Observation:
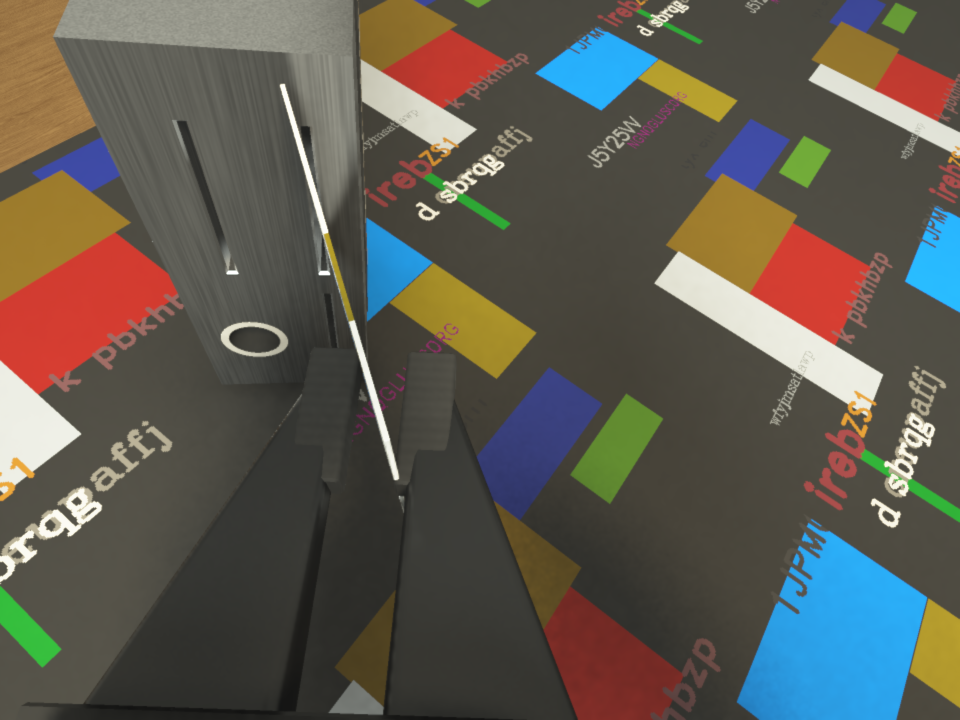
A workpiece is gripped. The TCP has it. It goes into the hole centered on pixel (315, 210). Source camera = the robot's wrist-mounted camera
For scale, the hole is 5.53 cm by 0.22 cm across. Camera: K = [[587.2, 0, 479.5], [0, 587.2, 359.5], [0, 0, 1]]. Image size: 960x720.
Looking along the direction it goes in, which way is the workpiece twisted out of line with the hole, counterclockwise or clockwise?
It's twisted 6° counterclockwise out of line.

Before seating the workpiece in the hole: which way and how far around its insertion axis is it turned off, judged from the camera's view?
counterclockwise 6°

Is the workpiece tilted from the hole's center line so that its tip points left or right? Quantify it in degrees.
Left, 13°

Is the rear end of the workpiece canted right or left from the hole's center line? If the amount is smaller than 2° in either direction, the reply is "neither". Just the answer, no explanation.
Right

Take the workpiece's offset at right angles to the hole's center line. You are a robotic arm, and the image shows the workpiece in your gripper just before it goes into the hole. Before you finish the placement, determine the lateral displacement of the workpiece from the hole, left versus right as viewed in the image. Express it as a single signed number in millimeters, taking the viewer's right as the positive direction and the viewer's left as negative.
-2 mm

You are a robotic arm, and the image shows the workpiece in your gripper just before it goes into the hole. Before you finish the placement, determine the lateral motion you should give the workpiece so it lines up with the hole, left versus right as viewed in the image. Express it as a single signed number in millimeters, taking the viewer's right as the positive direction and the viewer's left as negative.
+2 mm

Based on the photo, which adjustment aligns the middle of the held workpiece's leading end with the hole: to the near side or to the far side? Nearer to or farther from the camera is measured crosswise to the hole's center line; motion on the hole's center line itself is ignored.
Far side

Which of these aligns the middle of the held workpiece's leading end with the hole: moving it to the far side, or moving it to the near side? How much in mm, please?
Far side, 17 mm

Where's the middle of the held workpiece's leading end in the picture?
(308, 178)

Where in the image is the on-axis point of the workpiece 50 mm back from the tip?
(355, 337)

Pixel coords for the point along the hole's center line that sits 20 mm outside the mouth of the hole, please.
(313, 265)

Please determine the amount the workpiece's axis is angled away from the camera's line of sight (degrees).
43°

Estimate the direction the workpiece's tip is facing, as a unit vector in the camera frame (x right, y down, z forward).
[-0.33, -0.83, 0.44]

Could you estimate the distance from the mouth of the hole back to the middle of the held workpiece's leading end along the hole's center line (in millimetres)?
5 mm

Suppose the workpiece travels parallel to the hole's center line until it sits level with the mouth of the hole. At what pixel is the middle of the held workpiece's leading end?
(309, 163)

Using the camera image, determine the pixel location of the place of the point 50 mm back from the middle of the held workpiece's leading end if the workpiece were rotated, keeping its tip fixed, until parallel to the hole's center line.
(299, 343)

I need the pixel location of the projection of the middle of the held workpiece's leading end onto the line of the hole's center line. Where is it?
(315, 224)
